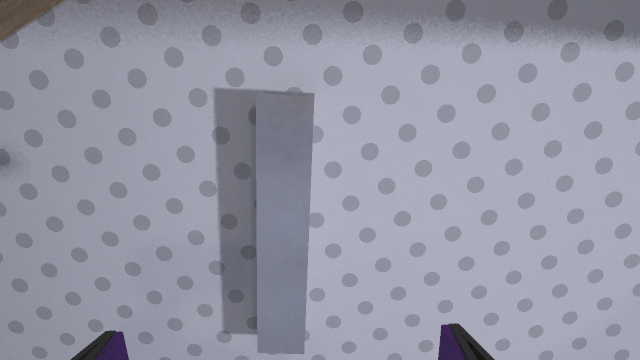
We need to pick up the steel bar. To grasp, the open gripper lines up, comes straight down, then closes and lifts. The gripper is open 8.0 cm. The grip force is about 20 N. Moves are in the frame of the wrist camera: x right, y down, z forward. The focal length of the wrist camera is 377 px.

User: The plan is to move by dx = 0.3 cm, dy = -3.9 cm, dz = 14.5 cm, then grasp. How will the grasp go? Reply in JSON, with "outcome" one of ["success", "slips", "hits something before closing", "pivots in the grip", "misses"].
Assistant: {"outcome": "pivots in the grip"}

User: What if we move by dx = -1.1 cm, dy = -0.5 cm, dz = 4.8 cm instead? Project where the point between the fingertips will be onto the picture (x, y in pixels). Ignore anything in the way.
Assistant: (266, 280)

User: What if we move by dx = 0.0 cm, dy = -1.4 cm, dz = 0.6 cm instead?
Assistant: (285, 289)
